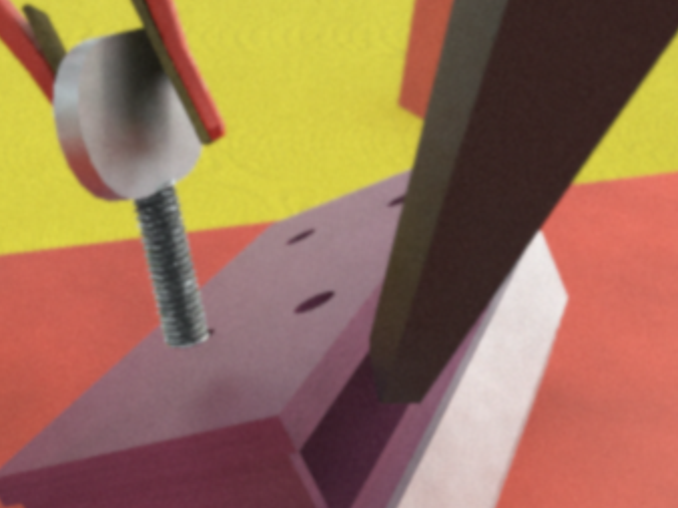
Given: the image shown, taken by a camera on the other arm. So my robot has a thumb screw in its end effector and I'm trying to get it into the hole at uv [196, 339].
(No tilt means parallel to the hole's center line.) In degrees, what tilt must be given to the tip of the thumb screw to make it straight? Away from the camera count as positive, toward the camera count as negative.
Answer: -7°
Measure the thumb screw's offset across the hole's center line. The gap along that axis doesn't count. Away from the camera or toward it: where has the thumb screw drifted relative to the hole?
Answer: Toward it
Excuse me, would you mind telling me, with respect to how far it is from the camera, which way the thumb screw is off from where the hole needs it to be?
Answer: Too near the camera
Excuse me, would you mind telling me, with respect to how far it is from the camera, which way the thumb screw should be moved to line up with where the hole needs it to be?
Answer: Farther from the camera
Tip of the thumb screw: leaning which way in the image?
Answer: Left
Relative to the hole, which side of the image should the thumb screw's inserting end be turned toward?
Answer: Right
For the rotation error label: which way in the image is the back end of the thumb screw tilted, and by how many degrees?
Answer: Right, 15°
